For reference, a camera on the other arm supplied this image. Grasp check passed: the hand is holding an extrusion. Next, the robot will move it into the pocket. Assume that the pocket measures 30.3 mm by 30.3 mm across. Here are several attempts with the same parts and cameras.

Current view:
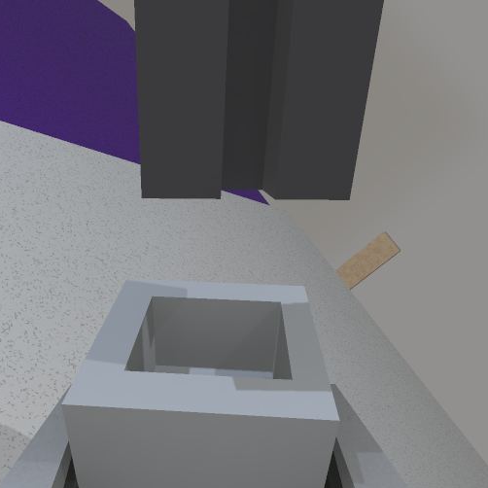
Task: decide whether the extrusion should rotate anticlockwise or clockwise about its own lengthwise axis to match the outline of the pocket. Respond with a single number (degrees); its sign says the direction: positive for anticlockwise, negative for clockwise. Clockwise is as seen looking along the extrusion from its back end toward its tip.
-10

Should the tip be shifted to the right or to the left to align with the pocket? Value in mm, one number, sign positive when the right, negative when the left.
-3
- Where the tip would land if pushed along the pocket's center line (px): (224, 332)
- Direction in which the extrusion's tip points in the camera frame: [-0.03, 0.88, 0.47]
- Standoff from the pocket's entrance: 30 mm

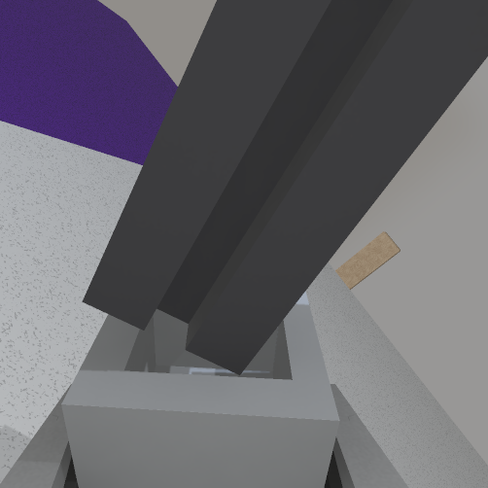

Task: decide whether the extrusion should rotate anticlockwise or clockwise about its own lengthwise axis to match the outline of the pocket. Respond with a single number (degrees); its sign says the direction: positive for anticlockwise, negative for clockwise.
-2

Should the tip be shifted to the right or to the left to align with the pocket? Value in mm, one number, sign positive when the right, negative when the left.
8
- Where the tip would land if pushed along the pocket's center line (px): (174, 331)
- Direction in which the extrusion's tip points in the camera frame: [-0.48, 0.70, 0.53]
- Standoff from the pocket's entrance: 8 mm

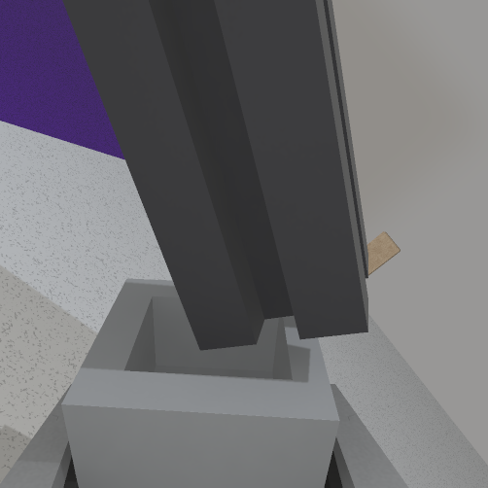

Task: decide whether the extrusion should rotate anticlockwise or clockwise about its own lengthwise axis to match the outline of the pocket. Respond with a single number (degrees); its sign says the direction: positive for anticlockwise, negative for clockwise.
13

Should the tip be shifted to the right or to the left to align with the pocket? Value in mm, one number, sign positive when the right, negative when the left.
-15
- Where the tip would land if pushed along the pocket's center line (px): (285, 330)
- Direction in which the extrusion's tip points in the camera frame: [0.31, 0.81, 0.50]
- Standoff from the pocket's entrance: 7 mm

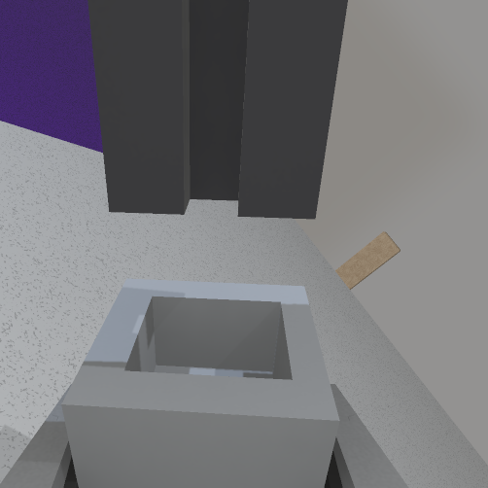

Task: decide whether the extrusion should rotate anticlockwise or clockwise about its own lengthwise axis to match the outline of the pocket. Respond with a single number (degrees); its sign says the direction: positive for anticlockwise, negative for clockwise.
0

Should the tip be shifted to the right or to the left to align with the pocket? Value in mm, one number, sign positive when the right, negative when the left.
0
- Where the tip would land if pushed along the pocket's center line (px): (212, 332)
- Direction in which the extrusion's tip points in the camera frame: [-0.01, 0.84, 0.55]
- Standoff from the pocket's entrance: 29 mm

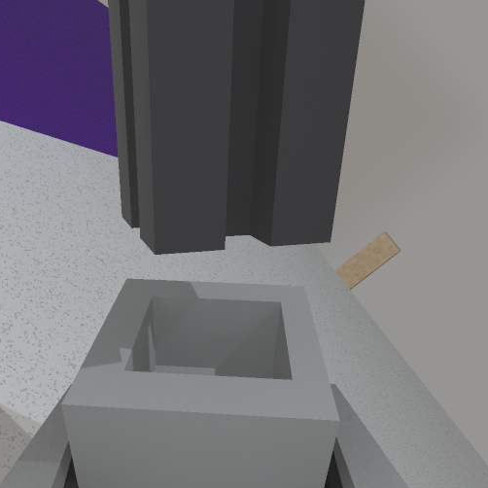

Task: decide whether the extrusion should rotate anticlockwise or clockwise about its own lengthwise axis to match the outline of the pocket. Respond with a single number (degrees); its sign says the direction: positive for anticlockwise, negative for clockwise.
-23

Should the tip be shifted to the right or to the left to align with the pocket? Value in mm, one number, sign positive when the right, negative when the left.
0
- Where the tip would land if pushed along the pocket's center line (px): (213, 326)
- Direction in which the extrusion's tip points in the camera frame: [-0.01, 0.89, 0.45]
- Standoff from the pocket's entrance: 21 mm

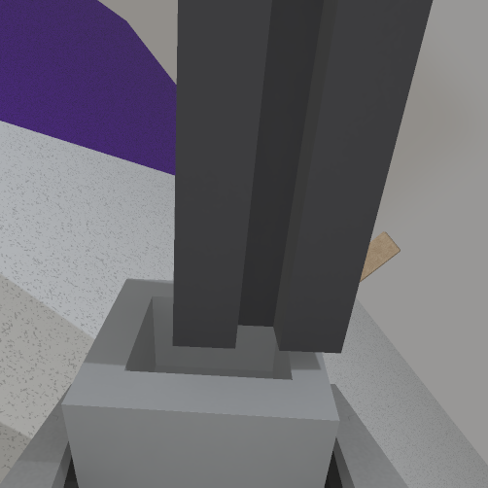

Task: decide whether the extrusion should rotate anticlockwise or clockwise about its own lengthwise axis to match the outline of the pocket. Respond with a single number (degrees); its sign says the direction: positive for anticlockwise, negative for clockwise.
-4

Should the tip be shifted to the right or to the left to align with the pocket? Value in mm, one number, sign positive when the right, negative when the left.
-8
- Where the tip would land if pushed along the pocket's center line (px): (248, 328)
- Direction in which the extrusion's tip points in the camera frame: [-0.05, 0.84, 0.55]
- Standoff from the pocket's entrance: 4 mm

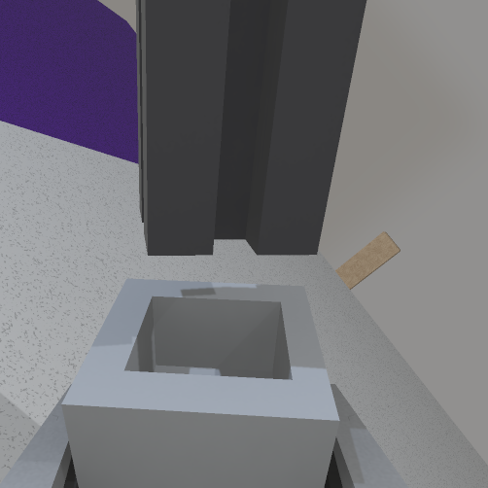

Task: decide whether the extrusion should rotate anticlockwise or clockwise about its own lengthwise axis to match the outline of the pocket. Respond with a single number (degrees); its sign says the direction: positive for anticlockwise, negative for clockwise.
-14

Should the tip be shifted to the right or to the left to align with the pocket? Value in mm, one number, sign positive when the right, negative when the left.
-1
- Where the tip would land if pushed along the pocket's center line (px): (215, 312)
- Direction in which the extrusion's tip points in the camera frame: [-0.06, 0.85, 0.53]
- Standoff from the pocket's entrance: 19 mm

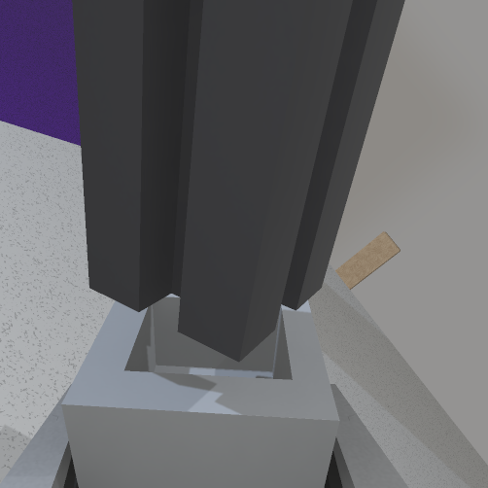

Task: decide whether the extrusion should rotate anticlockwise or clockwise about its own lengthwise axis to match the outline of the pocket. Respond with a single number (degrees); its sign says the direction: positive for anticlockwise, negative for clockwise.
31

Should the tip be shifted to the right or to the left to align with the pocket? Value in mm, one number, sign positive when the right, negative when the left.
0
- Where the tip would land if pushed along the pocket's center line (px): (209, 349)
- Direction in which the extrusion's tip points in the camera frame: [-0.10, 0.79, 0.60]
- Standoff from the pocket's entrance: 13 mm
